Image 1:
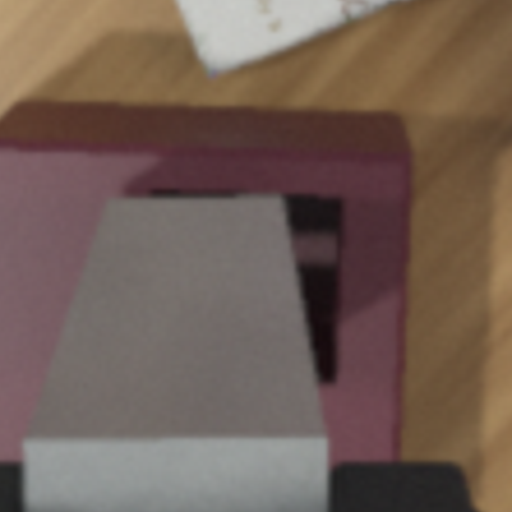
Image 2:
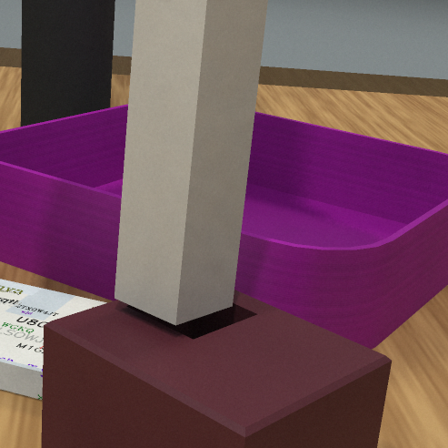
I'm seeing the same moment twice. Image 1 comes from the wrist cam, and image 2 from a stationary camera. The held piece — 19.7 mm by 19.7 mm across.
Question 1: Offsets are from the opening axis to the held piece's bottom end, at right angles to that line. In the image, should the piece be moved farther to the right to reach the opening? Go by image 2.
Yes

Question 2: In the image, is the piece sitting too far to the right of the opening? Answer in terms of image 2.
No

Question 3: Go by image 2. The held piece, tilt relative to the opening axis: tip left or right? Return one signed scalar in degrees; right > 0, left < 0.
-1

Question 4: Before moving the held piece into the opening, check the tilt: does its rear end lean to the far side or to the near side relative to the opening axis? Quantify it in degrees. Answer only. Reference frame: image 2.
far side, 2°

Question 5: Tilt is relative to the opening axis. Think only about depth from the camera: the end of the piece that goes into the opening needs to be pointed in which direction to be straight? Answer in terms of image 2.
Away from the camera

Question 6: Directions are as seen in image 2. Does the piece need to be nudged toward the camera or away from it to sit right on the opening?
Away from it
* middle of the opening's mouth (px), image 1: (244, 288)
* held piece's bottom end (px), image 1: (195, 282)
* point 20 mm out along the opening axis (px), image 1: (237, 327)
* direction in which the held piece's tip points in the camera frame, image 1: [-0.04, -0.15, 0.99]
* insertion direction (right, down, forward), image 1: [0.00, -0.16, 0.99]
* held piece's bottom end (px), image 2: (173, 302)
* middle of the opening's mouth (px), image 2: (192, 310)
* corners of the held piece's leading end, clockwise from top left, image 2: (114, 298), (172, 281), (232, 306), (175, 325)
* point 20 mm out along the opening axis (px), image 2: (198, 231)
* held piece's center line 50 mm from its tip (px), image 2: (193, 89)
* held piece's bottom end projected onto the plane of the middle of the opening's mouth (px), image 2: (172, 314)
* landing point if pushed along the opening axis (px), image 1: (197, 277)

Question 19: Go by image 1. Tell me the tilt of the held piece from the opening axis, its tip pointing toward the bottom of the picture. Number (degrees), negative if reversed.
+1

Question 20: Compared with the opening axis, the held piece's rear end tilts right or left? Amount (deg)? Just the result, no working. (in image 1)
right, 3°

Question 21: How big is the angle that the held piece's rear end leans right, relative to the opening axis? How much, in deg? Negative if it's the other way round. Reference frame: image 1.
+3
